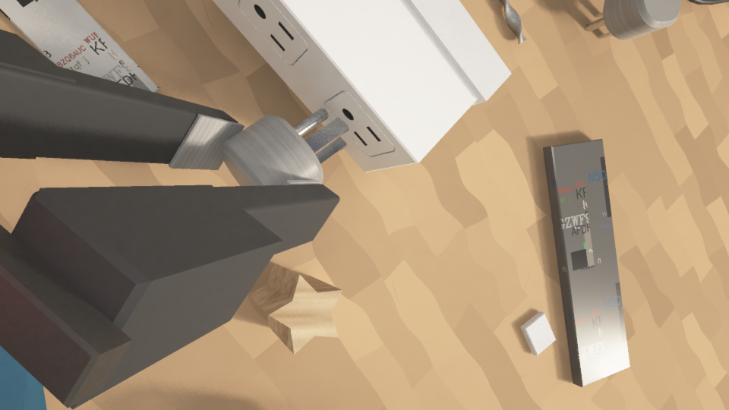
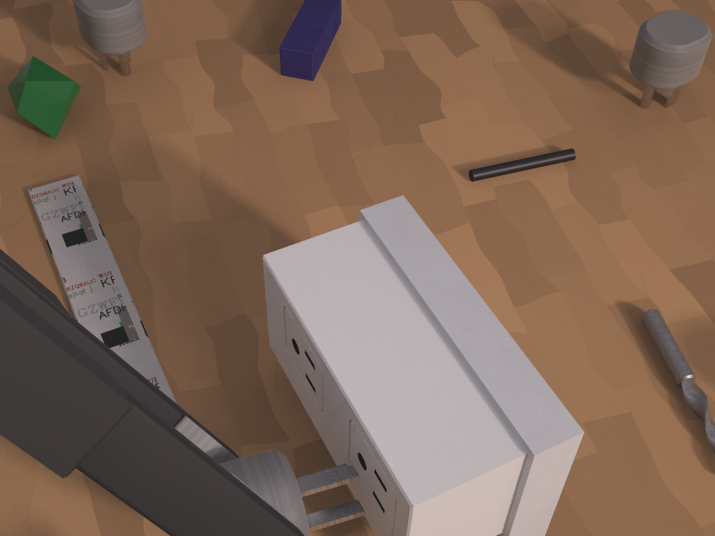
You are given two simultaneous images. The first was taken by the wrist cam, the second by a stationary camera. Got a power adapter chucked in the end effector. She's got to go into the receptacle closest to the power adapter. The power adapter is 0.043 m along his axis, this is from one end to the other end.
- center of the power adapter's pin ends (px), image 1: (334, 122)
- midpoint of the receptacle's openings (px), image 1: (358, 126)
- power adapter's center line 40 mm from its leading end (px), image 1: (251, 180)
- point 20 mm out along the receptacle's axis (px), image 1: (322, 161)
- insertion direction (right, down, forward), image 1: [0.65, -0.70, 0.28]
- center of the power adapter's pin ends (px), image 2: (354, 480)
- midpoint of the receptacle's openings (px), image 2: (371, 477)
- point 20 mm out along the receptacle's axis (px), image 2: (309, 505)
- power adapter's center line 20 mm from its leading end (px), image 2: (290, 499)
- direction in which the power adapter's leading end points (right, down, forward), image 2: [0.95, -0.23, 0.22]
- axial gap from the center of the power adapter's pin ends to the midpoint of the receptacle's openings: 2.4 mm
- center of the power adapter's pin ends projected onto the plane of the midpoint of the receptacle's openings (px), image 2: (361, 477)
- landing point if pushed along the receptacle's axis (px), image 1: (339, 118)
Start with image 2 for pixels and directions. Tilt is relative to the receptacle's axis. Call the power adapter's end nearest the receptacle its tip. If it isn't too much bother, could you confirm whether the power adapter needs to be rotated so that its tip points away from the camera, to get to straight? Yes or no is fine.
Yes
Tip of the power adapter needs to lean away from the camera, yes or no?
Yes
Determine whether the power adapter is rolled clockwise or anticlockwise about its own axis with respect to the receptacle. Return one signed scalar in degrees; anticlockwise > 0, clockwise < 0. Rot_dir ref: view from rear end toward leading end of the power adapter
+27
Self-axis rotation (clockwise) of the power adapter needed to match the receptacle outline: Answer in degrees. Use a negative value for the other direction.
+27
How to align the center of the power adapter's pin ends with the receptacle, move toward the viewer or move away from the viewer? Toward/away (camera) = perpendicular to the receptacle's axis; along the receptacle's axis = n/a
toward
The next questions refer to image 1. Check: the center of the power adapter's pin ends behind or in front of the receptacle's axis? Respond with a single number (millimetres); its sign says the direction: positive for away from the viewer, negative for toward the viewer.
+8.9
